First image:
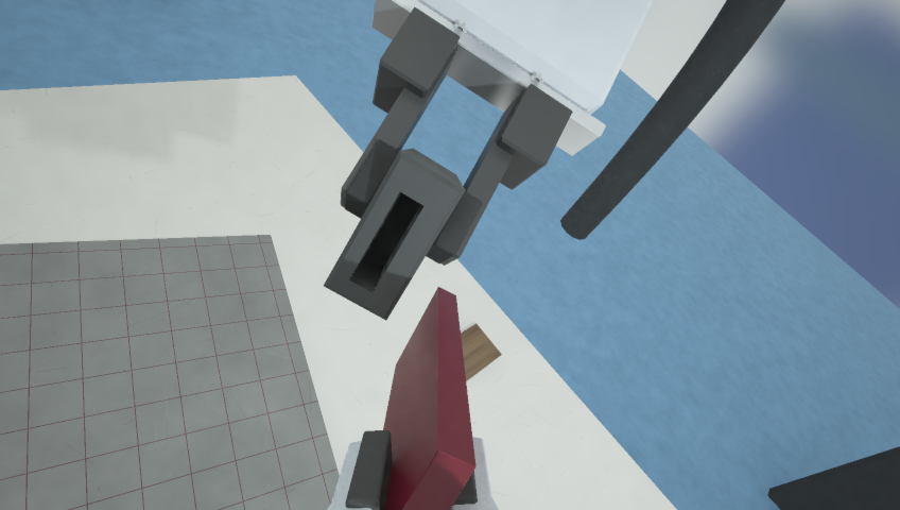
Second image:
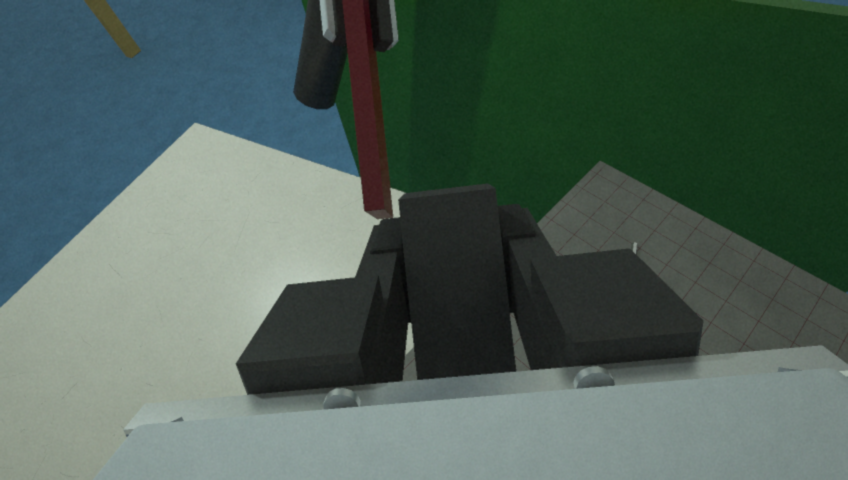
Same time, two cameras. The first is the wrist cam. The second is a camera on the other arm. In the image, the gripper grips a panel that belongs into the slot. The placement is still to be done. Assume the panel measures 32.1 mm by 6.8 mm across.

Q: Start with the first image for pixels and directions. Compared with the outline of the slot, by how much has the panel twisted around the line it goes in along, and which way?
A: Anticlockwise, 3°.

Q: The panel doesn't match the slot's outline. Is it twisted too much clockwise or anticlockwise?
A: anticlockwise

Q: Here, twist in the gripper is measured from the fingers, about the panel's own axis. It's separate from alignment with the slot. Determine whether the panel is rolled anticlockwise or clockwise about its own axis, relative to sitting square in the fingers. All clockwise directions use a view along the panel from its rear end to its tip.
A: Clockwise

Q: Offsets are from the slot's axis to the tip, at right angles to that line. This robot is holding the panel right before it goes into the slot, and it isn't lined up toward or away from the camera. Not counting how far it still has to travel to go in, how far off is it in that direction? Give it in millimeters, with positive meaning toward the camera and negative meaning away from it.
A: -26.7 mm

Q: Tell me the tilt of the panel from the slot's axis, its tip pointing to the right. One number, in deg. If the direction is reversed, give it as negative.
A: 0
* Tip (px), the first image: (425, 330)
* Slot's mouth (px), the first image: (385, 243)
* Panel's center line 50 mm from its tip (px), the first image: (419, 410)
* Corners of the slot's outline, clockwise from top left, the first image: (400, 191), (424, 206), (372, 293), (349, 280)
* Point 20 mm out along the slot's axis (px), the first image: (378, 257)
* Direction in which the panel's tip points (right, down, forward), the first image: [-0.02, -0.23, 0.97]
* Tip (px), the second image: (380, 214)
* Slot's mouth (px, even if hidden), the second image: (451, 200)
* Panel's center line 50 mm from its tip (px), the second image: (366, 81)
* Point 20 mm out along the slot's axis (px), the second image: (444, 138)
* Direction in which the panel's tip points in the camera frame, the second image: [0.11, 0.99, -0.04]
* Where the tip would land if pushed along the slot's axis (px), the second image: (380, 215)
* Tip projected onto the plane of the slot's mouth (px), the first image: (425, 330)

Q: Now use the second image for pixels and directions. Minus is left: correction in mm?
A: 24.7 mm

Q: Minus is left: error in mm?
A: -24.7 mm
